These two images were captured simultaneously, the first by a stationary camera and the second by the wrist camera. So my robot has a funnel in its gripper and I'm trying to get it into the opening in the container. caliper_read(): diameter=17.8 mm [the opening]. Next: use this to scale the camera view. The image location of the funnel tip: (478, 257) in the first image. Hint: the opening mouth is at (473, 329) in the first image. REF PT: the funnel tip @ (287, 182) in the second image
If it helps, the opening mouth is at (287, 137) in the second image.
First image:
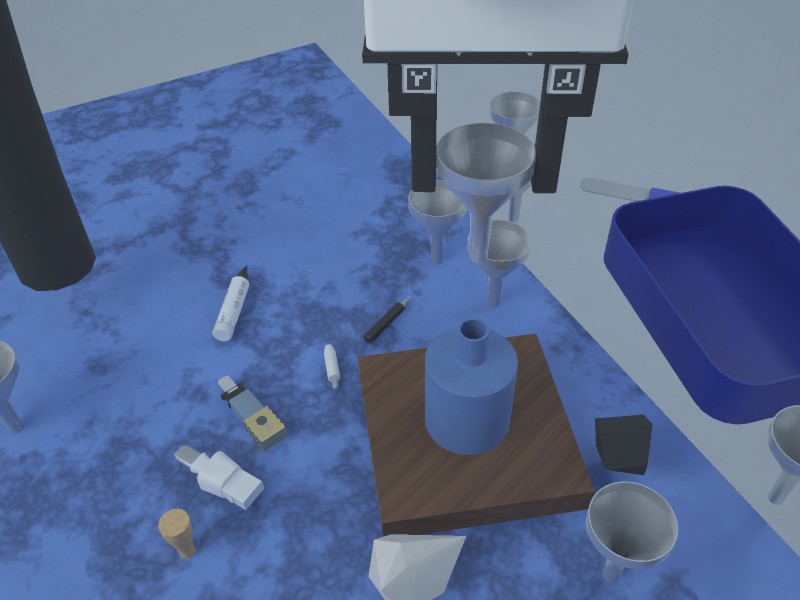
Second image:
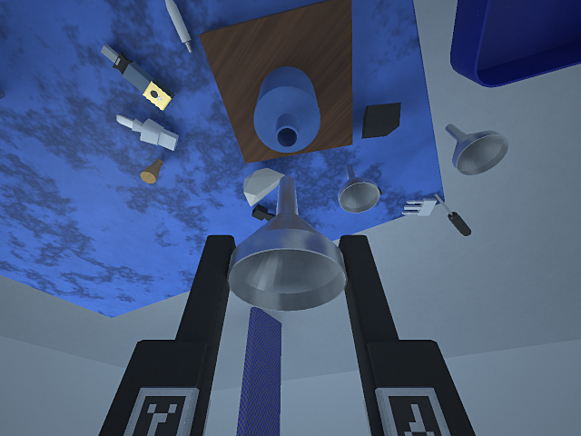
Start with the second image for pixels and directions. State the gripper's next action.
It's lined up and straight, so guide it straight in.
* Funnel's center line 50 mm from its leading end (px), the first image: (482, 193)
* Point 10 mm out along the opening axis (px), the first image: (474, 319)
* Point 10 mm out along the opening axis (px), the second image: (287, 143)
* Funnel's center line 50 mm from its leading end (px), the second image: (287, 236)
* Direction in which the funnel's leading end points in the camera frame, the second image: [0.00, -0.70, 0.72]
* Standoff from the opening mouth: 67 mm
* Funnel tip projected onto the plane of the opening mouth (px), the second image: (287, 137)
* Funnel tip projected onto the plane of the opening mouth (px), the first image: (473, 329)
